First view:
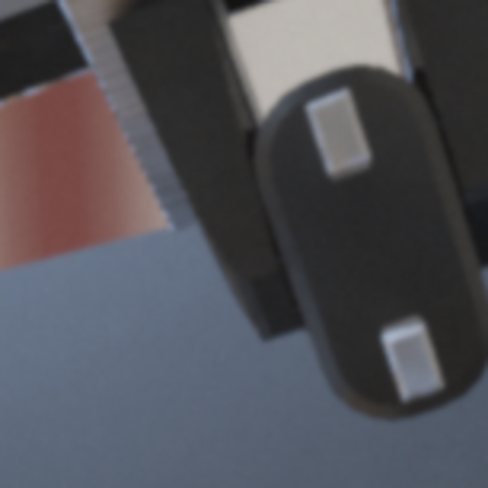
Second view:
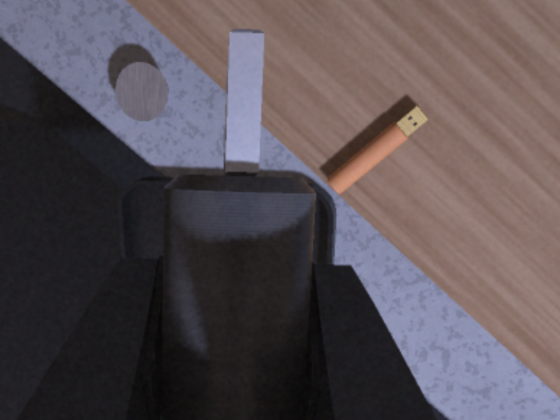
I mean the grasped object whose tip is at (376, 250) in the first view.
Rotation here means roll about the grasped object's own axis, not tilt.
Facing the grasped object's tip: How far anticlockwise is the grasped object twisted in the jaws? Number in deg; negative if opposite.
2
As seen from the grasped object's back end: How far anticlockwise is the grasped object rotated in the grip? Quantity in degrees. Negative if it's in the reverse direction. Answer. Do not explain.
-2
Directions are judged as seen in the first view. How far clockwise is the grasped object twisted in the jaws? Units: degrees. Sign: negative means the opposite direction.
-2
